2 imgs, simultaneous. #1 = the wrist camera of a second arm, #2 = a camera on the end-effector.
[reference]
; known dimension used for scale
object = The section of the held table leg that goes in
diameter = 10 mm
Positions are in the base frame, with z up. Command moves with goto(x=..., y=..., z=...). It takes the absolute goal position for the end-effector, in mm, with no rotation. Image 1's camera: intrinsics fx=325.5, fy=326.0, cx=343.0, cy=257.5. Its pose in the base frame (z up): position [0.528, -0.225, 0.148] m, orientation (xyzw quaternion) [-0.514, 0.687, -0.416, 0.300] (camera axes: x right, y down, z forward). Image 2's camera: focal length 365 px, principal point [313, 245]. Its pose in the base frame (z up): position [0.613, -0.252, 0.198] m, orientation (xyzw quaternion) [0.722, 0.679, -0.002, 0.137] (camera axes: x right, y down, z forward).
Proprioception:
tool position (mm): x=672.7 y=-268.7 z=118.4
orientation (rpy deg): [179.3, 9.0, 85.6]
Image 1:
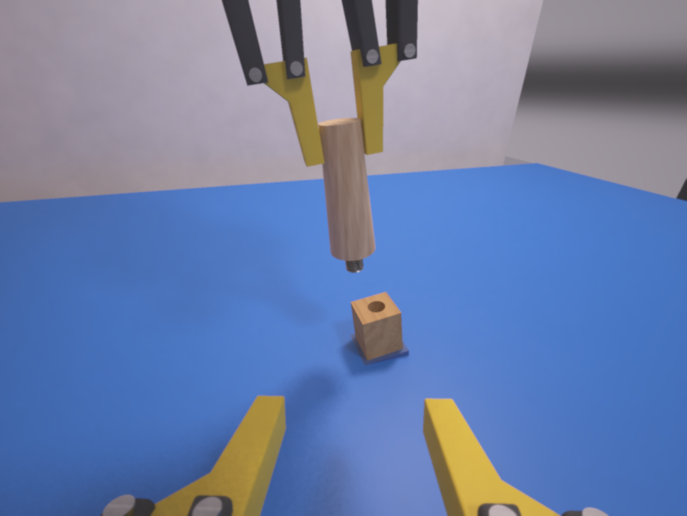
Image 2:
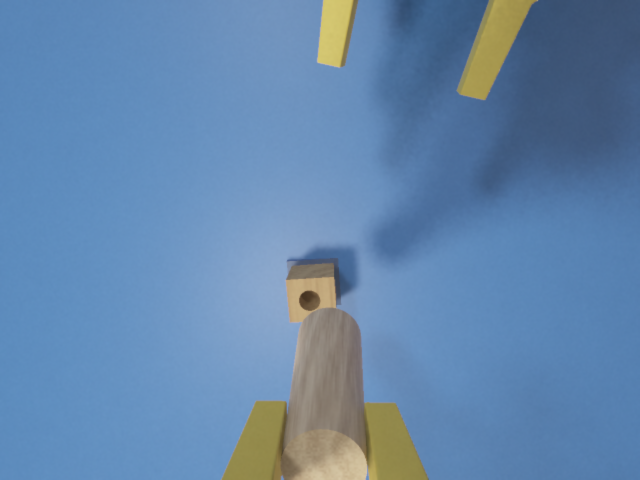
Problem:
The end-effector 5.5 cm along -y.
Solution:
goto(x=672.7, y=-323.7, z=118.4)
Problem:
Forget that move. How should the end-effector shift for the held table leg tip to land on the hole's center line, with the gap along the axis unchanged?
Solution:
goto(x=672.3, y=-278.7, z=119.9)
